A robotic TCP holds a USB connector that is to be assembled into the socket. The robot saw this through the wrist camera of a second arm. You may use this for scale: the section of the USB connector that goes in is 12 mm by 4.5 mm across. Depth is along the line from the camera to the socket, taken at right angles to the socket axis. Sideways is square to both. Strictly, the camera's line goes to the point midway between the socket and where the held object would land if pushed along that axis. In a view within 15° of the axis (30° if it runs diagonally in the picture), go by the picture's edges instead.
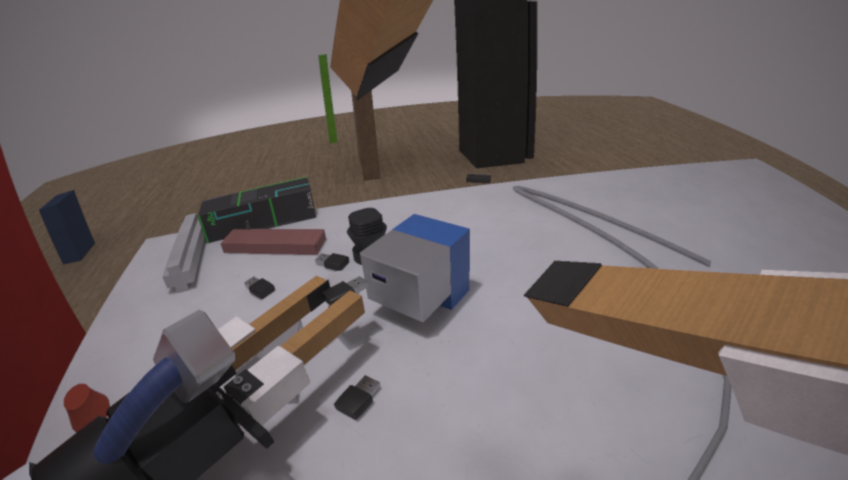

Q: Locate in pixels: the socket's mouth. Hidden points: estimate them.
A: (379, 278)
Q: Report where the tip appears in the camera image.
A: (364, 281)
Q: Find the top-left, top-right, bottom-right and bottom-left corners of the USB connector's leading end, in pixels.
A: (359, 275), (368, 281), (369, 286), (361, 281)
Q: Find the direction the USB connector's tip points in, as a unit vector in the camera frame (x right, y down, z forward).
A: [0.78, -0.40, 0.48]
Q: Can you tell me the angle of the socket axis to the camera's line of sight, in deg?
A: 54°
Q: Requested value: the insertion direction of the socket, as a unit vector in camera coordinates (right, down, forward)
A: [0.56, -0.45, 0.69]
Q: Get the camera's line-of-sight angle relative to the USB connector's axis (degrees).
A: 71°
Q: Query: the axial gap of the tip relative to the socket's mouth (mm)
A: 9.0 mm
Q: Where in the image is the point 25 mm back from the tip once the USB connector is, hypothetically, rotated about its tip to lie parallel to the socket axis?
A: (339, 300)
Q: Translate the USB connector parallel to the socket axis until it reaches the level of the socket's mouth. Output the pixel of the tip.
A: (373, 274)
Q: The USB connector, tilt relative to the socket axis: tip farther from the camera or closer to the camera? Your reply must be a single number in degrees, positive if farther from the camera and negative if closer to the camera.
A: -15
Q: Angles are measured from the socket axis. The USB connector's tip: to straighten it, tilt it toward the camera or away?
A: Away, by 15°.
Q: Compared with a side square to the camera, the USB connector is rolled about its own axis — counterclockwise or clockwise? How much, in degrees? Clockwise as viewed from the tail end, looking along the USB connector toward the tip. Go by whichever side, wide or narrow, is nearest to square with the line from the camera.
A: Clockwise, 30°
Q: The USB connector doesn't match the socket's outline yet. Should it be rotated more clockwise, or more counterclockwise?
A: It should be rotated more clockwise.
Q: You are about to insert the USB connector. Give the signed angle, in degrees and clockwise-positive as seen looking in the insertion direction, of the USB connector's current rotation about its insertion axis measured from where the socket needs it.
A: -10°
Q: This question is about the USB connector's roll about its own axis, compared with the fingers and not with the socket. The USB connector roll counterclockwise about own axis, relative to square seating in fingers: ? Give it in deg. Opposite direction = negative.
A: 10
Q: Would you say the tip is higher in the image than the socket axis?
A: Yes
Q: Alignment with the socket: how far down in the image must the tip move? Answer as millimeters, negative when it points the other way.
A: 4.6
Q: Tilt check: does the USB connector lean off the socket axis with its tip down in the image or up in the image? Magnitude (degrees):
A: Down, 10°
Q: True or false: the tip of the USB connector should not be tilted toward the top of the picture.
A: False
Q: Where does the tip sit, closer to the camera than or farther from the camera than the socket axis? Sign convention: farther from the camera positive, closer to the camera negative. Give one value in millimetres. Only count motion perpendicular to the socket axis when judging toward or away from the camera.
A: 2.8
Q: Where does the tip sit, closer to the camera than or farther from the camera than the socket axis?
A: Farther
